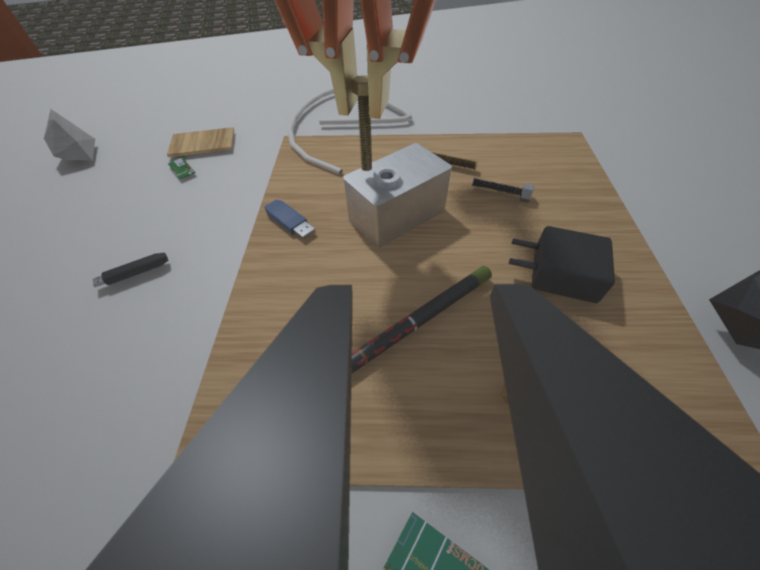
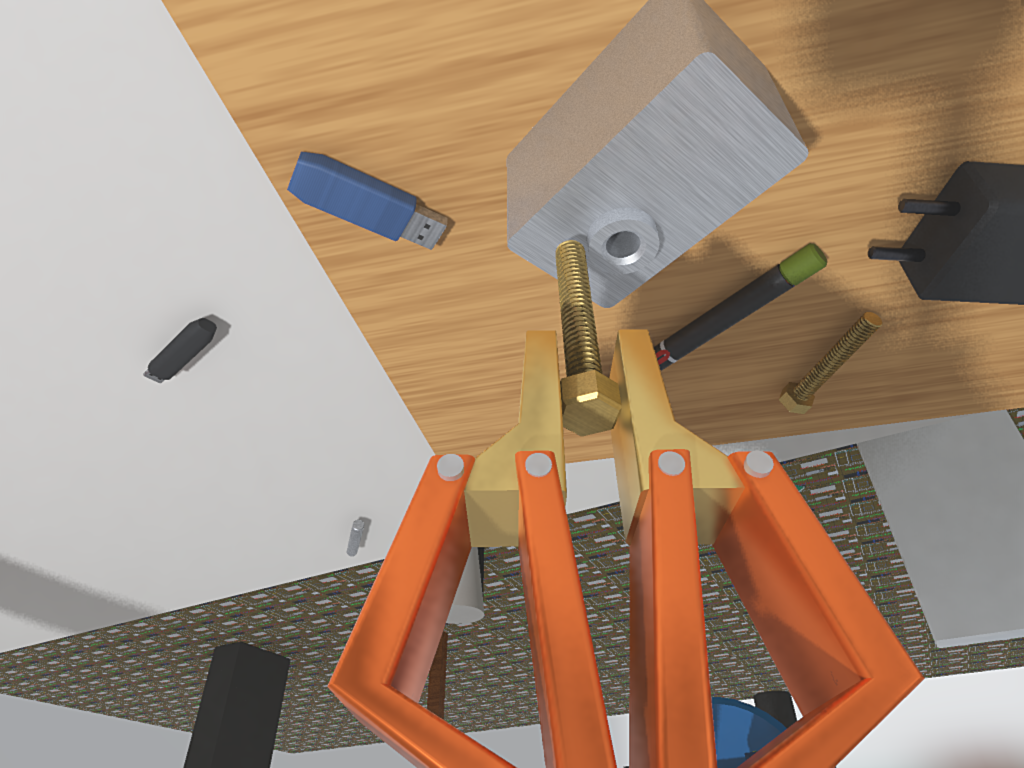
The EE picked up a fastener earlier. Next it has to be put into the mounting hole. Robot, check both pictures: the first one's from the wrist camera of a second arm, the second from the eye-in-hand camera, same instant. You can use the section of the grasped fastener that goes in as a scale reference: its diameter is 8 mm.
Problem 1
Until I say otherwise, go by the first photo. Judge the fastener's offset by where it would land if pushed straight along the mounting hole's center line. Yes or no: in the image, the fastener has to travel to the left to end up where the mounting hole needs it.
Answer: No

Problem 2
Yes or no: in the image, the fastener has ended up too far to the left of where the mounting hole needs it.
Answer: Yes

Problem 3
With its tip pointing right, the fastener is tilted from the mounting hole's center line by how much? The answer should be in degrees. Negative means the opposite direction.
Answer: -1

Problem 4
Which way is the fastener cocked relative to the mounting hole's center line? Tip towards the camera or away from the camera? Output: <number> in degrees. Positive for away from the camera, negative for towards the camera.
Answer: -4

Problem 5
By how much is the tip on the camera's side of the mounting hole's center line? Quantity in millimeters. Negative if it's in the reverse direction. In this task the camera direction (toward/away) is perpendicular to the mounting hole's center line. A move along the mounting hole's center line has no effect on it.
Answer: -4

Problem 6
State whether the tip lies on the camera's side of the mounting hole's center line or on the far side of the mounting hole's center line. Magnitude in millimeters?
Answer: far side, 4 mm
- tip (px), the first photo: (366, 168)
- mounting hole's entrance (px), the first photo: (386, 174)
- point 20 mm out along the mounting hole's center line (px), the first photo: (386, 147)
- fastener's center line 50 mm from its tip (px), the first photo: (363, 90)
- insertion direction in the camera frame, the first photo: [0.03, 0.60, 0.80]
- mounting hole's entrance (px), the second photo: (623, 248)
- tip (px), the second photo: (570, 251)
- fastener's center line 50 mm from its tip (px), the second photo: (586, 394)
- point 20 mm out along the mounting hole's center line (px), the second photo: (633, 302)
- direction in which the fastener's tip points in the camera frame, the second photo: [-0.01, -0.73, 0.68]
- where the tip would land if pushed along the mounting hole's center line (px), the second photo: (569, 247)
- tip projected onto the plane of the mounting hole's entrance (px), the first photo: (366, 171)

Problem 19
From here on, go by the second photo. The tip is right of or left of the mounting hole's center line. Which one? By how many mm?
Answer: left, 14 mm

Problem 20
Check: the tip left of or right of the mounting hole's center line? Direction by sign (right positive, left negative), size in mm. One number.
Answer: -14
